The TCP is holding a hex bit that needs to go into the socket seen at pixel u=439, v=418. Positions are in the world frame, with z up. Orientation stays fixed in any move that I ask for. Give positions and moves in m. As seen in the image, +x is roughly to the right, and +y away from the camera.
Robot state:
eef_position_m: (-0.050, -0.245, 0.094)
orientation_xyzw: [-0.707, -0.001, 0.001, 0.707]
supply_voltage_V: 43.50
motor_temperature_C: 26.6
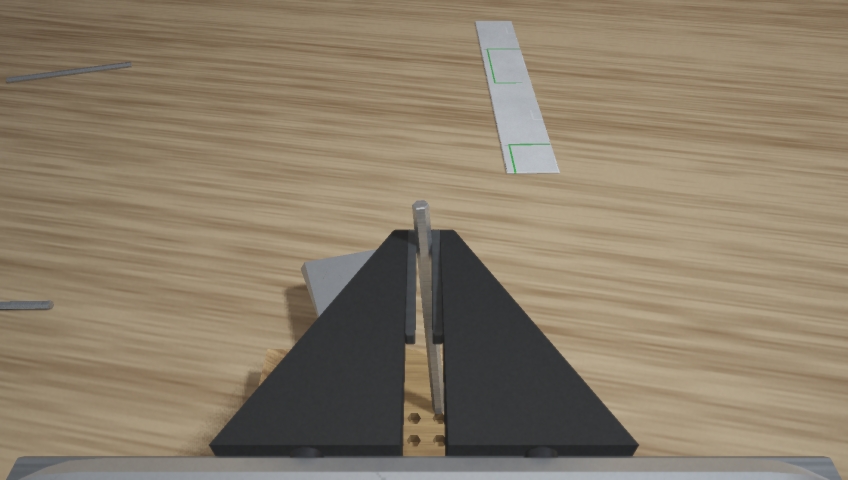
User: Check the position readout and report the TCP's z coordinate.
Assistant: 0.094
